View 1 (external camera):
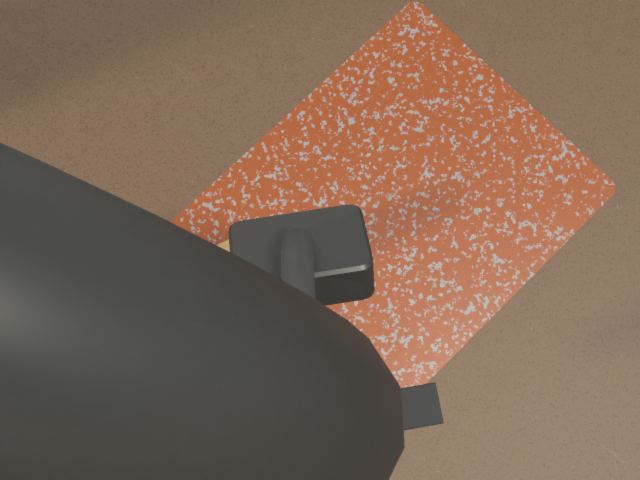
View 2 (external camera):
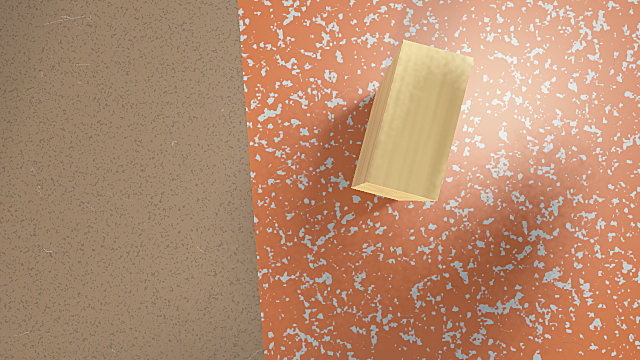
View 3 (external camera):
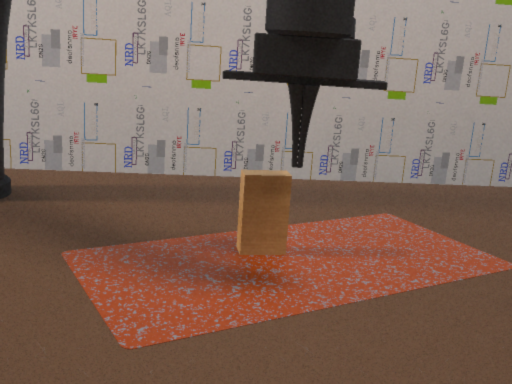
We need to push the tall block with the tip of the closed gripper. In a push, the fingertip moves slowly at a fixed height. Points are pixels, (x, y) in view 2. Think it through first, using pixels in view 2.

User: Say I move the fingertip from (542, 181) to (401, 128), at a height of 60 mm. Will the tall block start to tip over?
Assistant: Center of mass: (400, 135)
The push is 60 mm up, and the edge of the base is 12 mm past the center of mass.
Tipping takes table friction over about 0.2, and most tables have more.
Answer: Yes.
